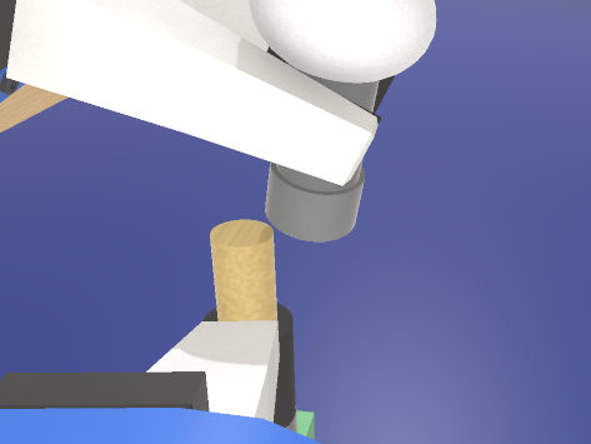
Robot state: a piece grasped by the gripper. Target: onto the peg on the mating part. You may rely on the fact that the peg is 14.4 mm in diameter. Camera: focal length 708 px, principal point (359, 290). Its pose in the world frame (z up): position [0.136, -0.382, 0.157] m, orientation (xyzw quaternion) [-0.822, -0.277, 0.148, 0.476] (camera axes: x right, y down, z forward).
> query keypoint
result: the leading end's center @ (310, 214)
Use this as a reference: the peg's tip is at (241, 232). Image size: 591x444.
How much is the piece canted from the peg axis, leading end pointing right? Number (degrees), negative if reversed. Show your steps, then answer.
Leading end at (310, 214)
30 mm back along its center line: (329, 96)
If it were straight, that would be at (308, 84)
The difference has a component of 19.4 px right
At about 4.78 px/mm, that's 19.4 / 4.78 = 4.1 mm
Its tail end leans asin(4.1 / 30) = 8° that way, so its leading end points left
So: -8
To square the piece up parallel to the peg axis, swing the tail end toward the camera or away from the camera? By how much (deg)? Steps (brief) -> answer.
If it were straight, the piece would be seen about 66° from end-on
It's seen about 55° from end-on
Its tail end leans 66 - 55 = 11° toward the camera, so its leading end points away from the camera
So: Away, 11°
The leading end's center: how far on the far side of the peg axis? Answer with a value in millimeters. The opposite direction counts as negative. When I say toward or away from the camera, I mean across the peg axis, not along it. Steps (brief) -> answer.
Leading end at (310, 214), peg at (241, 232)
Gap along the axis ≈ 2.6 mm
Pushed straight on, it lands at (310, 224)
Its miss has a component of 5.6 px away from the camera
Scale that way ≈ 1.85 px/mm
Offset = 5.6 / 1.85 = 3.0 mm
So: 3.0
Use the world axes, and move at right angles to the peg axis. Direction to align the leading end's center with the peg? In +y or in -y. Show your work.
Move right ≈ -16.0 mm, along [0.73, 0.69, 0.00]
Move away from the camera ≈ -3.0 mm, along [-0.69, 0.73, 0.00]
y: -16.0 × 0.69 + -3.0 × 0.73 = -13.2 mm
So: -y
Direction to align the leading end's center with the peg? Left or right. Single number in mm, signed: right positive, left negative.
-16.0
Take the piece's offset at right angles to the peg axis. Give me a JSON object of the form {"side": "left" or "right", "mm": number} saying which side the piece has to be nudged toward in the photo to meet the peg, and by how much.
{"side": "left", "mm": 16.0}
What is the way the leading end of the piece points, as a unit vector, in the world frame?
[-0.23, 0.05, -0.97]
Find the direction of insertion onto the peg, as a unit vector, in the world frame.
[0.00, 0.00, -1.00]
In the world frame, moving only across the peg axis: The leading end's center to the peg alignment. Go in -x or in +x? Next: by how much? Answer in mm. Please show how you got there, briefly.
Move right ≈ -16.0 mm, along [0.73, 0.69, 0.00]
Move away from the camera ≈ -3.0 mm, along [-0.69, 0.73, 0.00]
x: -16.0 × 0.73 + -3.0 × -0.69 = -9.6 mm
So: -x, 9.6 mm
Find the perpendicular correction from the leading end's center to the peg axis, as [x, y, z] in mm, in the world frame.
[-9.5, -13.2, 0.0]
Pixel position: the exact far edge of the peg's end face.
(242, 219)
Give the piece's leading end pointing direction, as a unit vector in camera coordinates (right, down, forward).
[-0.18, 0.75, 0.64]
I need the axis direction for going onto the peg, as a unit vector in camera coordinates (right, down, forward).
[-0.02, 0.86, 0.50]
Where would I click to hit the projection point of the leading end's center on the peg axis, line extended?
(241, 222)
